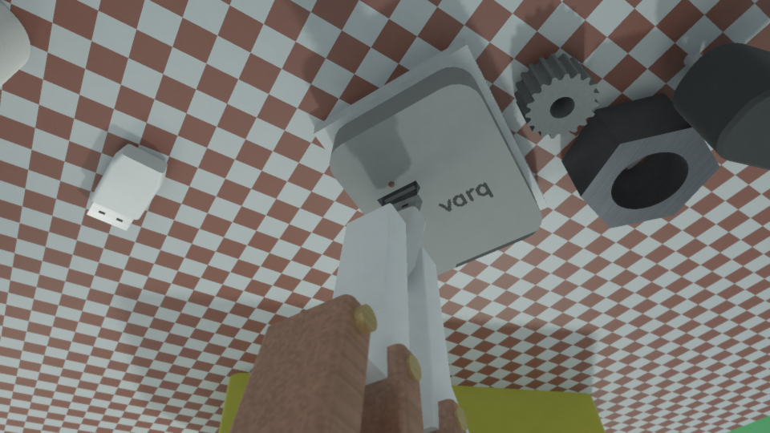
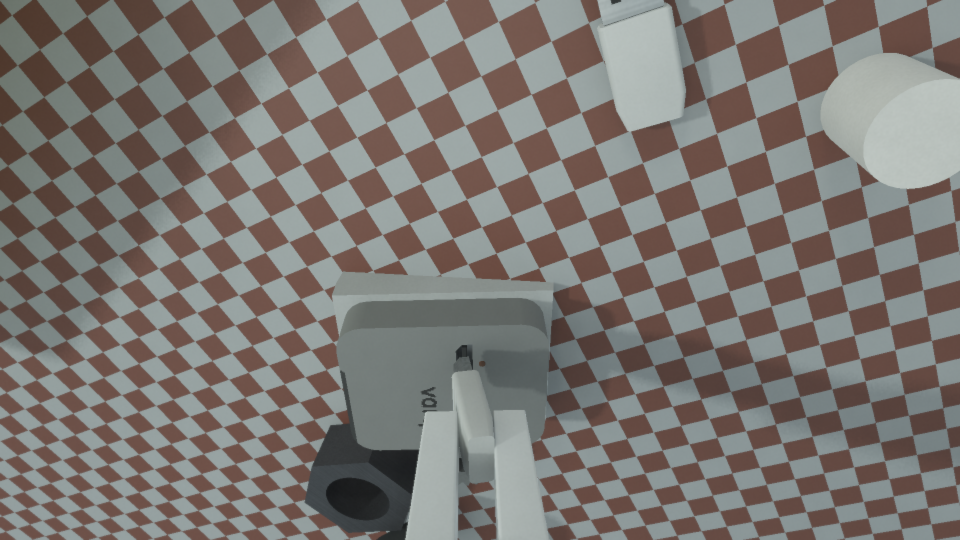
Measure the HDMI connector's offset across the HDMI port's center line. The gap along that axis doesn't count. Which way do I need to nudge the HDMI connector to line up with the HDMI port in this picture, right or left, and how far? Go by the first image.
Left, 0.7 mm
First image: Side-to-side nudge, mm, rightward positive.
-0.7 mm
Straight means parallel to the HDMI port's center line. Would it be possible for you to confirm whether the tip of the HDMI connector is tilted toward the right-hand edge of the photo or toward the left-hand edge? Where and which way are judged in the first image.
It is tilted toward the right-hand edge.
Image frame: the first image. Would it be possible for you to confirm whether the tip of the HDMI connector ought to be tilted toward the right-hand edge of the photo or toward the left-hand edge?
It ought to be tilted toward the left-hand edge.
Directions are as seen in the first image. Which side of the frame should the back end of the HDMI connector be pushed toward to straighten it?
Right
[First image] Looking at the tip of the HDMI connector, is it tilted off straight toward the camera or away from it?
Away
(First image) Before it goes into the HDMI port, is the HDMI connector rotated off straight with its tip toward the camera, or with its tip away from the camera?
It's rotated with its tip away from the camera.
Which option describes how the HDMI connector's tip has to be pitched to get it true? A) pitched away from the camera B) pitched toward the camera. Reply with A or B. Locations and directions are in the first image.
B
